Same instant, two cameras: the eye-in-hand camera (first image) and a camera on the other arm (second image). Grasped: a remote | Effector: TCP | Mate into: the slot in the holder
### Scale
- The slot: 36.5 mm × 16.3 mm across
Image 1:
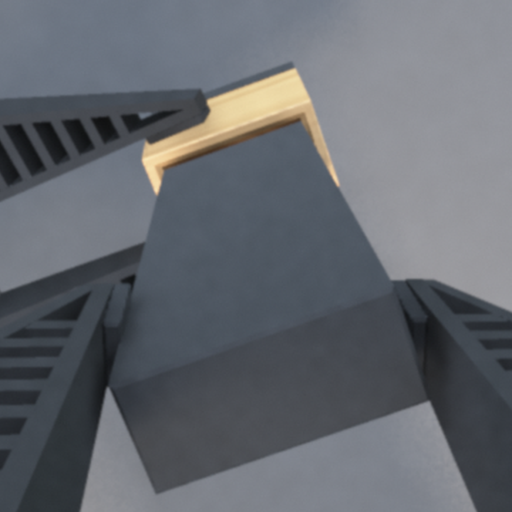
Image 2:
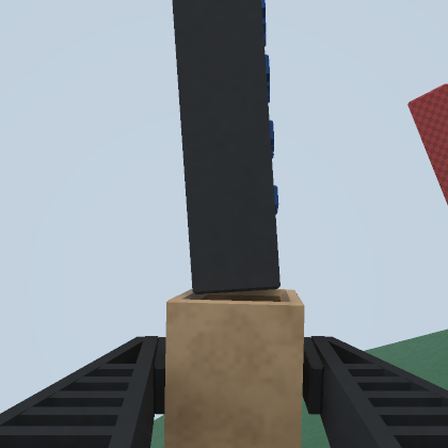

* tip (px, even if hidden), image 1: x=242, y=174
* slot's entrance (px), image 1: x=241, y=173
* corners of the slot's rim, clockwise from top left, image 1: x=161, y=168, x=300, y=118, x=321, y=178, x=184, y=226
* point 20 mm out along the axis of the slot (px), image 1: x=245, y=199
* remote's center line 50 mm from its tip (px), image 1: x=249, y=227
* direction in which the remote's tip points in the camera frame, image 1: [-0.04, -0.26, 0.96]
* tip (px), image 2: x=240, y=288
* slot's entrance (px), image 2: x=240, y=293
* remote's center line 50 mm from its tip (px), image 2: x=223, y=39
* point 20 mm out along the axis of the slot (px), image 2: x=242, y=194
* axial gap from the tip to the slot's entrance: 1.1 mm
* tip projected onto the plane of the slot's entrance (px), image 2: x=240, y=293
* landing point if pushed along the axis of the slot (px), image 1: x=242, y=173
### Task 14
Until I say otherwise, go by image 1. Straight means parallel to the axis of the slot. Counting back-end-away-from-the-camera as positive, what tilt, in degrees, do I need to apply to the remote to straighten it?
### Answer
5 degrees
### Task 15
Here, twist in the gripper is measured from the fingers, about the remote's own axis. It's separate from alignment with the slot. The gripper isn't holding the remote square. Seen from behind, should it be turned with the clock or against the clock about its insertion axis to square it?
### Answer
It should be turned with the clock.
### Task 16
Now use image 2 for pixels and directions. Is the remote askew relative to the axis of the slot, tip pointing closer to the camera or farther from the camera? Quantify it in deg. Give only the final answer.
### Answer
closer, 1°
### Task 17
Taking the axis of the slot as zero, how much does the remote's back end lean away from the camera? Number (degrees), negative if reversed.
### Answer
+1
